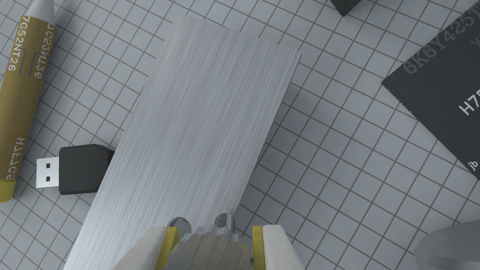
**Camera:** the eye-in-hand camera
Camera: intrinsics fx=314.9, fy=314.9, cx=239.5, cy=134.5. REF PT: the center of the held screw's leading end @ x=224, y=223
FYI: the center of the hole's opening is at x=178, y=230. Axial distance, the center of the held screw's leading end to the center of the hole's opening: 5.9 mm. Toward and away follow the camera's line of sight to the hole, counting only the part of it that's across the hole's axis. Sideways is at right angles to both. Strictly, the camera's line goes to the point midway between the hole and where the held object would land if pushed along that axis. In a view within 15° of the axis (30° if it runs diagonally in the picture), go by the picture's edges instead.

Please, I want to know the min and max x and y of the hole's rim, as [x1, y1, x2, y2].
[167, 218, 190, 242]
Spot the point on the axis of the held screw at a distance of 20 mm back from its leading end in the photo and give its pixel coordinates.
x=219, y=243
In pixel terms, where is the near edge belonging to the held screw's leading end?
x=234, y=218
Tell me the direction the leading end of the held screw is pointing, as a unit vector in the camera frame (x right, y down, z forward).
[0.02, 0.06, 1.00]
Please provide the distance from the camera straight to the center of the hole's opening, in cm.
10.2 cm
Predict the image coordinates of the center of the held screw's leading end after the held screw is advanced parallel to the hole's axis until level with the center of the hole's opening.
x=229, y=220
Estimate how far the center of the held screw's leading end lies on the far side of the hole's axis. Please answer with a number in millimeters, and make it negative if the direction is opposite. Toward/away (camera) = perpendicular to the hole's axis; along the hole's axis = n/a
-15.6
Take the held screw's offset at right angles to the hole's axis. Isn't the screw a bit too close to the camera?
Yes
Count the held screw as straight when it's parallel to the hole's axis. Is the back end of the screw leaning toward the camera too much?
Yes
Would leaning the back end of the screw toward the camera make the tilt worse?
Yes
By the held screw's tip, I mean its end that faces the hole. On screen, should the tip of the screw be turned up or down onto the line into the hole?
down
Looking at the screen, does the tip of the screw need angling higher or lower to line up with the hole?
Lower
